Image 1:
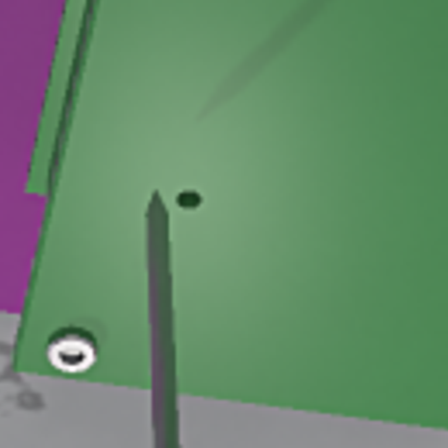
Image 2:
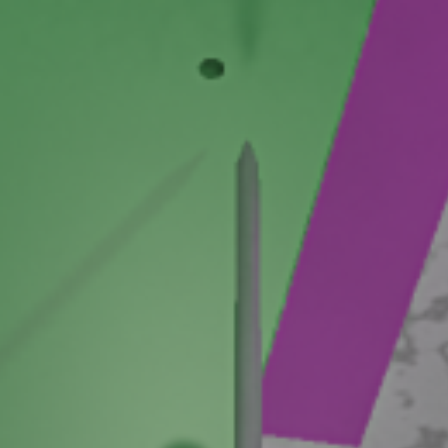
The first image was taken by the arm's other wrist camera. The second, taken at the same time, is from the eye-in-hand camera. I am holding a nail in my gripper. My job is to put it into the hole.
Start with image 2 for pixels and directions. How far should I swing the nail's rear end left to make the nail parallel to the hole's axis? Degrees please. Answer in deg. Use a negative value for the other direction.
-1.1
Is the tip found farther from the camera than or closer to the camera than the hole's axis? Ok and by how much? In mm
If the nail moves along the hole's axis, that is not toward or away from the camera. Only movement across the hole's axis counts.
5.1 mm farther
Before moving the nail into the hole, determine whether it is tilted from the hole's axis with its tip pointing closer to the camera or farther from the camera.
Closer
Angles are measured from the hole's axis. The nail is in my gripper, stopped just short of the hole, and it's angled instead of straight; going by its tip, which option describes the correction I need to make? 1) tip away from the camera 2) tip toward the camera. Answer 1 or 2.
1
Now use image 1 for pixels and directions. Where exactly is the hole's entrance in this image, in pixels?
(188, 199)
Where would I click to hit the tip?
(155, 190)
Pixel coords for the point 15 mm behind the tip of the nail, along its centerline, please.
(160, 309)
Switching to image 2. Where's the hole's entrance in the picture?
(211, 68)
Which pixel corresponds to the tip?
(247, 141)
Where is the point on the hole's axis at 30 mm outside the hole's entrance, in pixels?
(212, 323)
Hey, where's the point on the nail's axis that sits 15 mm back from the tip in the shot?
(247, 270)
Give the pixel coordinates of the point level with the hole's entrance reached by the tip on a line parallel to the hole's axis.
(246, 111)
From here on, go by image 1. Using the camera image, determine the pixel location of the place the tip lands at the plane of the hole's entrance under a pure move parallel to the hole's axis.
(155, 160)
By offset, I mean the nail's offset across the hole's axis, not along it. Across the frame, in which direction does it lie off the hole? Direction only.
left
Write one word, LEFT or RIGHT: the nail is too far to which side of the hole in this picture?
LEFT
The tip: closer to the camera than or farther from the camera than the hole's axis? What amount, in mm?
5.1 mm closer
